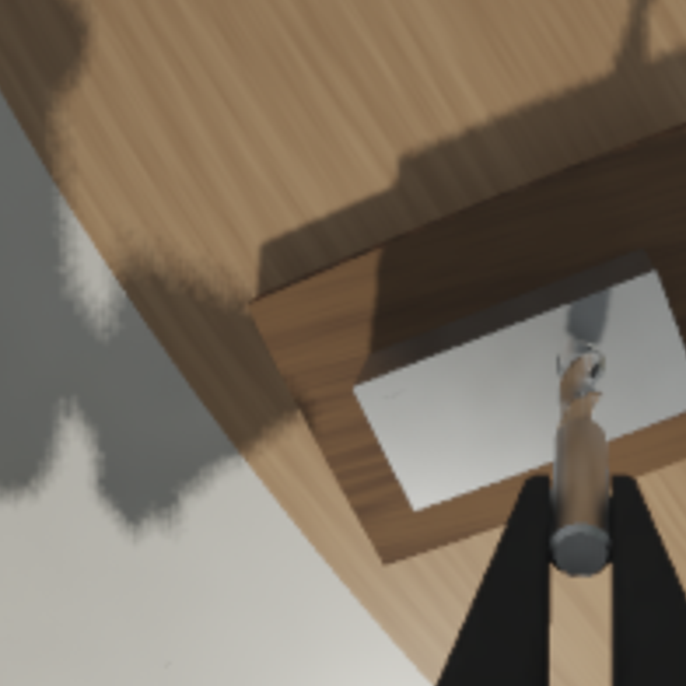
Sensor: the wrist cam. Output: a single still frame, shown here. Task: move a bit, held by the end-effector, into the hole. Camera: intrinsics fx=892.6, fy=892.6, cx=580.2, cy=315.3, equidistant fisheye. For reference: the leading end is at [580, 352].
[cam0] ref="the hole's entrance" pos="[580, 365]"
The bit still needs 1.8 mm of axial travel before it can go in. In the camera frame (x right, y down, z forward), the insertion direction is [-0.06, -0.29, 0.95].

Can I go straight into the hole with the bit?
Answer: No. Swing the bit's tail end 3.2° to the right, pivoting on its leading end. Move the bit 3.1 mm away from the viewer. Then guide it straight in.
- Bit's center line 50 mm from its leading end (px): [580, 484]
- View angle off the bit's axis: 19.0°
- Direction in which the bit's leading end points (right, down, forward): [0.00, -0.29, 0.96]
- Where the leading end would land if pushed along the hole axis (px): [580, 348]
